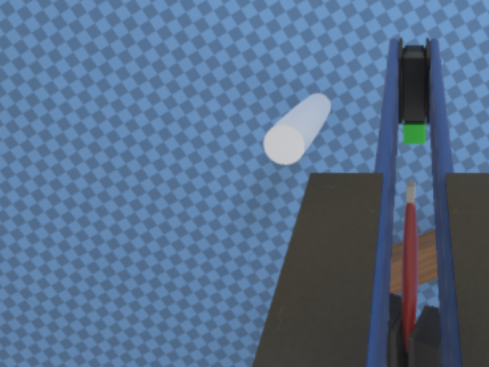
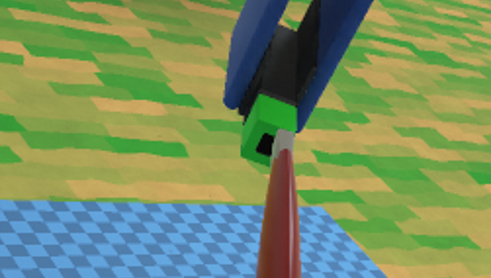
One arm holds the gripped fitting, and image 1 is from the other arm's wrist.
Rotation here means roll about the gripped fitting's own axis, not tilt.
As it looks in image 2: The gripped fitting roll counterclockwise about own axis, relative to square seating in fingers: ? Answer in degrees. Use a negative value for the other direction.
-16.4
